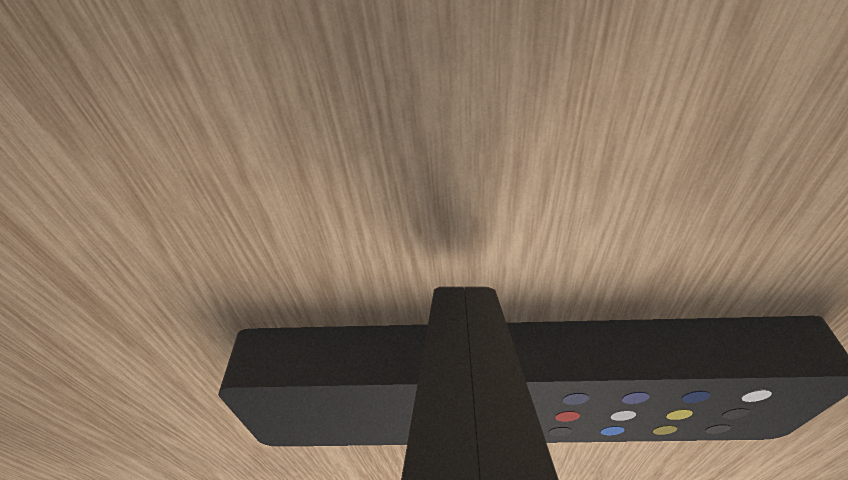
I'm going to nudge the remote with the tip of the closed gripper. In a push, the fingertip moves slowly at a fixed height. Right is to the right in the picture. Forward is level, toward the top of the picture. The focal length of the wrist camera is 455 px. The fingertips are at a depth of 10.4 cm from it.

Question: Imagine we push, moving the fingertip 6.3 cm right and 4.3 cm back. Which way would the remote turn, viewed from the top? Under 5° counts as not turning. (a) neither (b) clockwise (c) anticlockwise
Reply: b
